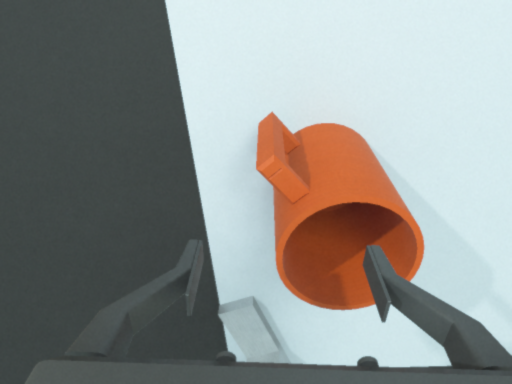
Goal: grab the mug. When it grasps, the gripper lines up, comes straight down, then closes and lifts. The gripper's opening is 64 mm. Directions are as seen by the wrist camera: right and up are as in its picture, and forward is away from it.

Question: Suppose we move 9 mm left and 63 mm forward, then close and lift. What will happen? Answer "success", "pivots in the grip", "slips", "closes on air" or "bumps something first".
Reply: success

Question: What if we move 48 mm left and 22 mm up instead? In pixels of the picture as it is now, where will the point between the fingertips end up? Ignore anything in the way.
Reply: (161, 196)

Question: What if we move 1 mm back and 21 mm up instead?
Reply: (283, 200)

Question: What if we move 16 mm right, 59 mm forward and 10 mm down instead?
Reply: (303, 252)

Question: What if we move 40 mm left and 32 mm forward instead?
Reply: (196, 241)

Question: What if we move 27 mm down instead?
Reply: (283, 319)

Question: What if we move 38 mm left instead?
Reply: (188, 252)

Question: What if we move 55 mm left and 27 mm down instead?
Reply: (144, 321)

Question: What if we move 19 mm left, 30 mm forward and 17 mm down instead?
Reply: (238, 278)
